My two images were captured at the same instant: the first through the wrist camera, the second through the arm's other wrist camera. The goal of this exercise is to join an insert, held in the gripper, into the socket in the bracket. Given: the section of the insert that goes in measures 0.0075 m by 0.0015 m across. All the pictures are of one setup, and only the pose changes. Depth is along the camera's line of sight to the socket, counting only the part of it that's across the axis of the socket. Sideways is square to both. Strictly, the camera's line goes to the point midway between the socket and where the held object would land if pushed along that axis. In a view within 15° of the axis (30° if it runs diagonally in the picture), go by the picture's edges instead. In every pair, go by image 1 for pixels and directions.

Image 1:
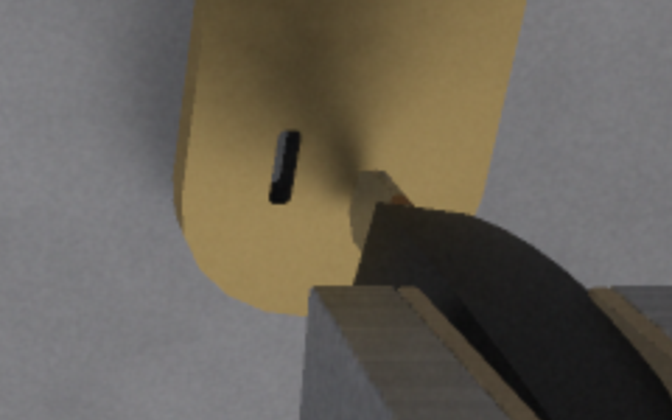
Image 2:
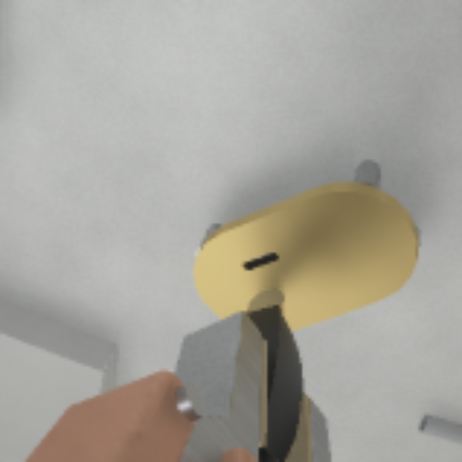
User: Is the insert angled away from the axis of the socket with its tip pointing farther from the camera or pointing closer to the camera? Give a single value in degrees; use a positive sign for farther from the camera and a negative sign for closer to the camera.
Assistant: 7

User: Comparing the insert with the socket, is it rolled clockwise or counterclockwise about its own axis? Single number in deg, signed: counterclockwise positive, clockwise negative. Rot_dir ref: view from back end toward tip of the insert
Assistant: -9
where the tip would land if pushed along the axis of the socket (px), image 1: (355, 187)

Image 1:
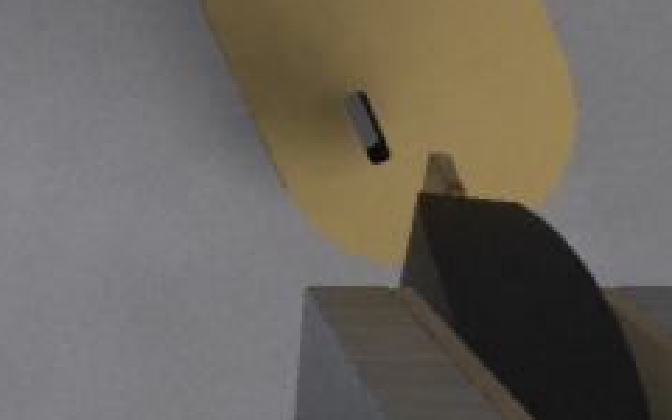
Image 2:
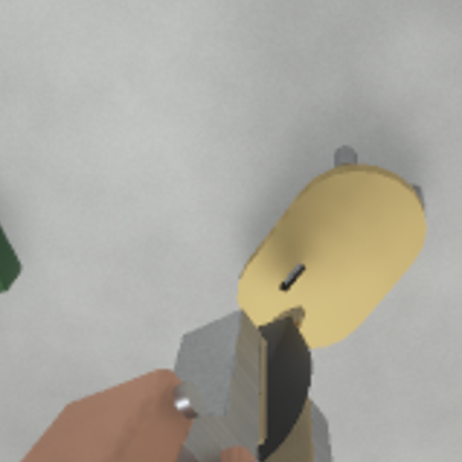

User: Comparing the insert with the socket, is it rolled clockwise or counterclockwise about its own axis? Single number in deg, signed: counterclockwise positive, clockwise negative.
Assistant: -29
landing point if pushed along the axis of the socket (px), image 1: (403, 144)

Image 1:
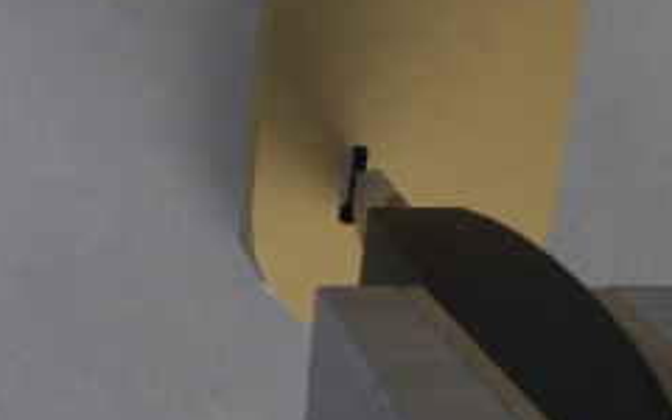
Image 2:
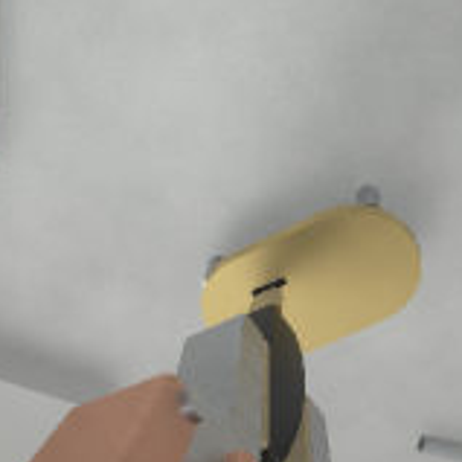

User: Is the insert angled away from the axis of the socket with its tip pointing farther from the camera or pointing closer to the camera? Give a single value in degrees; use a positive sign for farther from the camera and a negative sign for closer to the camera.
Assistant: 0

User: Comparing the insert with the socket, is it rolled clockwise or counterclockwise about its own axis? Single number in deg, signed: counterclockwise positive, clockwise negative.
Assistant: 0
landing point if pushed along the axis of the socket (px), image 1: (353, 184)
